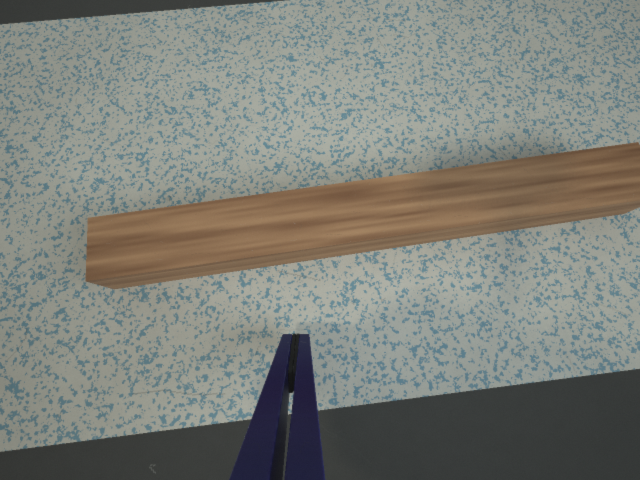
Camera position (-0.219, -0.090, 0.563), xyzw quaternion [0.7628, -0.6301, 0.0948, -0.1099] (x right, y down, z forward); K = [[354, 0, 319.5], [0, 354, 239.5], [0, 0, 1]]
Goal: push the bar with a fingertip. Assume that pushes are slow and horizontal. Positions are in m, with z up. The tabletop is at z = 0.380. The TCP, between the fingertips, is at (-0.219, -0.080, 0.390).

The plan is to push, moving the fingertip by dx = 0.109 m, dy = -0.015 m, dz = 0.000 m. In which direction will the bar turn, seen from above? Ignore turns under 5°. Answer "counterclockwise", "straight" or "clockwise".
clockwise

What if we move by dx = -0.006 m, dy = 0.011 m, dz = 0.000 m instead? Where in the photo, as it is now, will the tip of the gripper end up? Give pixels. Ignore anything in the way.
(270, 349)

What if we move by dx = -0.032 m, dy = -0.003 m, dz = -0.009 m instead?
(289, 412)
